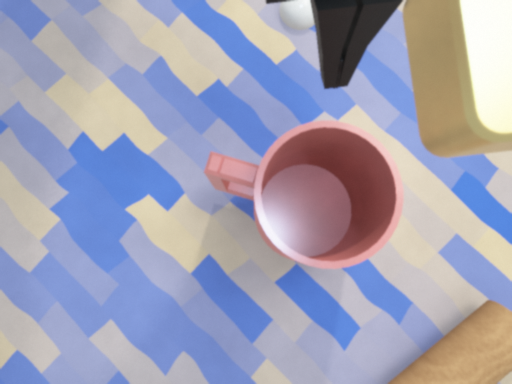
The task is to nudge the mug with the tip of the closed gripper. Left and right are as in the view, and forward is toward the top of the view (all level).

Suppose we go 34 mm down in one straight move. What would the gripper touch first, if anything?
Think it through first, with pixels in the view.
Path of the gripper's tip: (333, 82) to (324, 101)
Height above the table: 49 mm to 15 mm
Nothing is in the way.
Answer: Nothing
